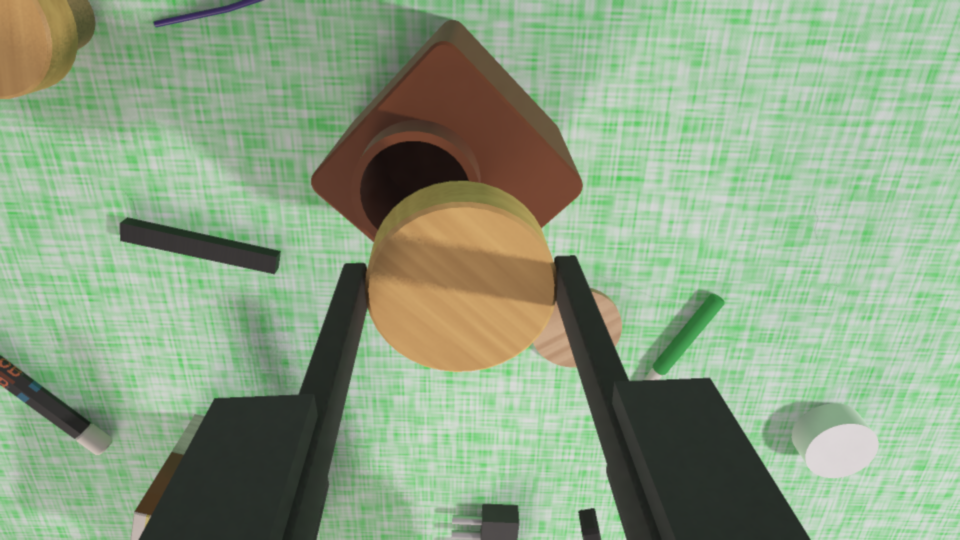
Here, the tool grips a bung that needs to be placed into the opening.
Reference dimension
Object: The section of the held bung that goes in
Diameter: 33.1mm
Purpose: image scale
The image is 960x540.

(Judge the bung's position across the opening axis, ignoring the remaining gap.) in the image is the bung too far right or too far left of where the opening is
too far right
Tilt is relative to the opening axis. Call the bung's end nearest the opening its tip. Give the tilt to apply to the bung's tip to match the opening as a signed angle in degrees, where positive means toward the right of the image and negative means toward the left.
+3°
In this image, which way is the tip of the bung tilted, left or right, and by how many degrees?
Left, 3 degrees
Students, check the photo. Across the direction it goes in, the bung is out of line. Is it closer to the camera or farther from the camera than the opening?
Farther
